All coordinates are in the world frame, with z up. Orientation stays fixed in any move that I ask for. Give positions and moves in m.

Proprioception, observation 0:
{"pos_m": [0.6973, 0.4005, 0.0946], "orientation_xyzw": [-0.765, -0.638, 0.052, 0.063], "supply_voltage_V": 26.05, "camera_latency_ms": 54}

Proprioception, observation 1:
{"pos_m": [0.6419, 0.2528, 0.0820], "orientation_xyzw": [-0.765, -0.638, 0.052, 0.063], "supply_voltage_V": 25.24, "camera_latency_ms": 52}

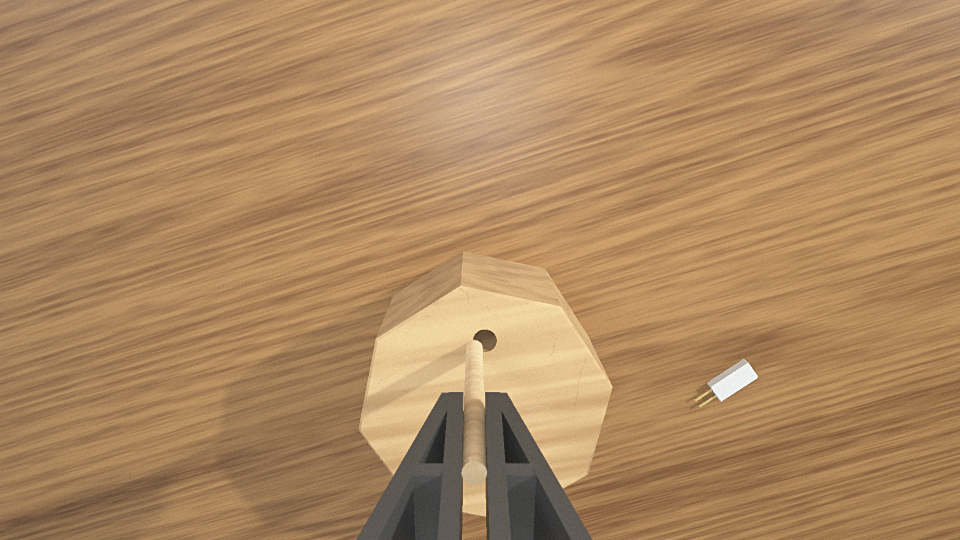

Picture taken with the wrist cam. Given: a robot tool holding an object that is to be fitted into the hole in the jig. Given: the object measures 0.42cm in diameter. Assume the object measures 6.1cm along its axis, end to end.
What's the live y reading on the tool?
0.2528 m
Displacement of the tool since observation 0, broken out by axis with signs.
[-0.0554, -0.1477, -0.0126]
